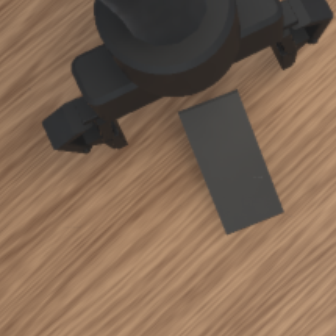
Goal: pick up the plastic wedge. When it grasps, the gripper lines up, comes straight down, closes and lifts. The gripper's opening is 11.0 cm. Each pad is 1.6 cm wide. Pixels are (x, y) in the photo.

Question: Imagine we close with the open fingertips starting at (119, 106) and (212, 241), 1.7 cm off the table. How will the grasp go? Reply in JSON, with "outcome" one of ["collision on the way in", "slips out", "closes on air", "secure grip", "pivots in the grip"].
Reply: {"outcome": "closes on air"}
